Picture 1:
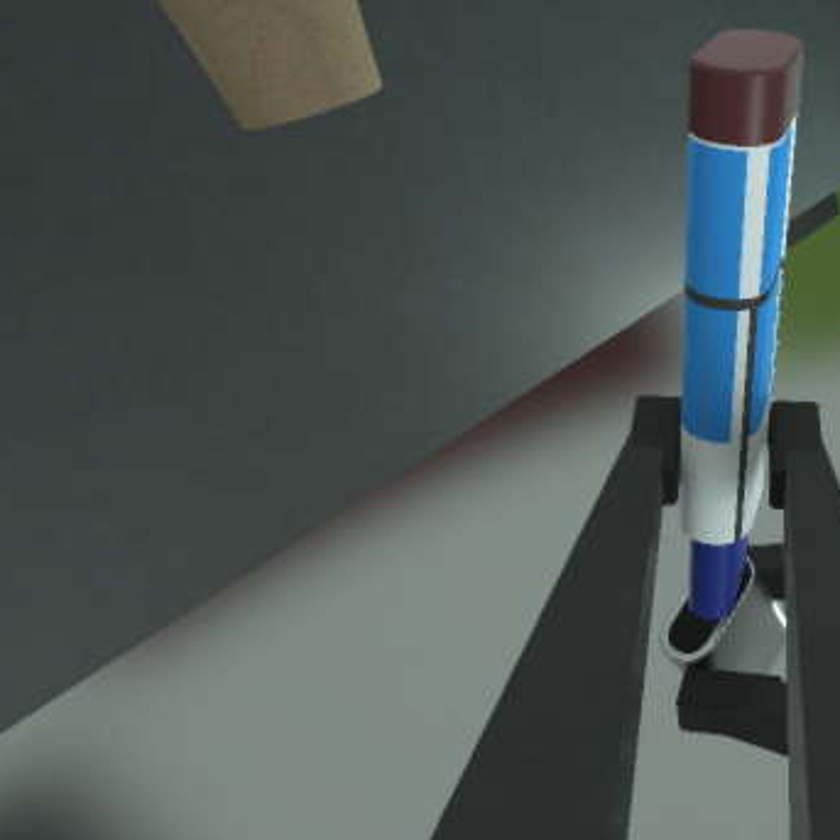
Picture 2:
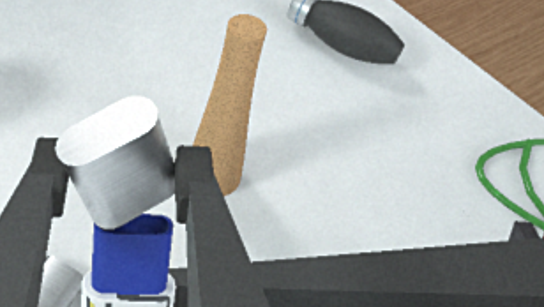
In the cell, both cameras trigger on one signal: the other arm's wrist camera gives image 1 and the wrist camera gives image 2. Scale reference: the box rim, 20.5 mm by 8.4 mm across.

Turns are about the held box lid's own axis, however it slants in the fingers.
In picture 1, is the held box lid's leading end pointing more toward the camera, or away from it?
Toward
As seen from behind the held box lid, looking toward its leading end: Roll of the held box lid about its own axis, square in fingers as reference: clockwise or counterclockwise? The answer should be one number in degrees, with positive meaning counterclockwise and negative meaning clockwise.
27
